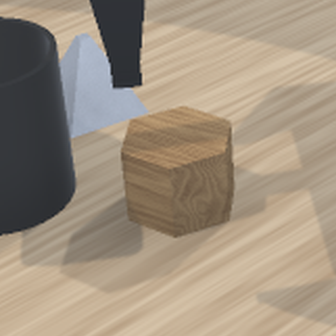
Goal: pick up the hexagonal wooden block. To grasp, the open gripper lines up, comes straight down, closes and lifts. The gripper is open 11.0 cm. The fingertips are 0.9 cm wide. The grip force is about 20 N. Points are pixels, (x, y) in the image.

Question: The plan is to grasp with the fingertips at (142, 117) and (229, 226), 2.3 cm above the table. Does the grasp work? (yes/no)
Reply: yes
